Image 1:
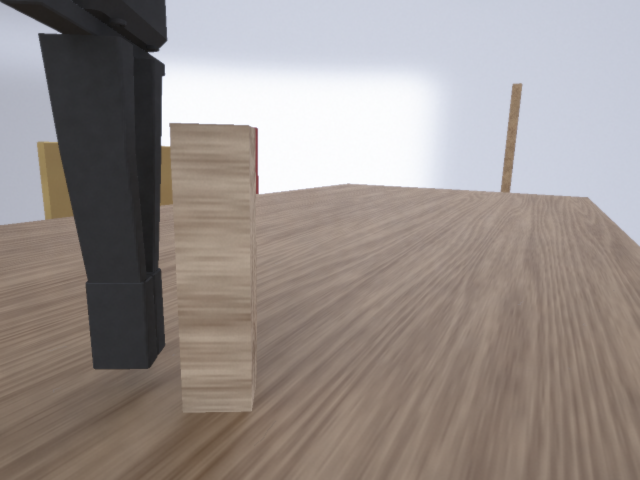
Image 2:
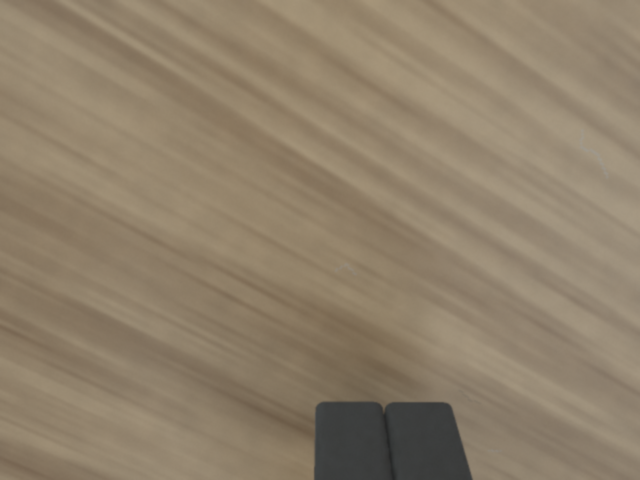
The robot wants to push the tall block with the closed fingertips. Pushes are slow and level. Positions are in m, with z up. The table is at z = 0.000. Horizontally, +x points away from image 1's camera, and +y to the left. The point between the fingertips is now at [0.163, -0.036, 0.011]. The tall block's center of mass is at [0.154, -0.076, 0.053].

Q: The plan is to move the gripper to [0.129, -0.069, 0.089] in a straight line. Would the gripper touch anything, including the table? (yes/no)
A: yes
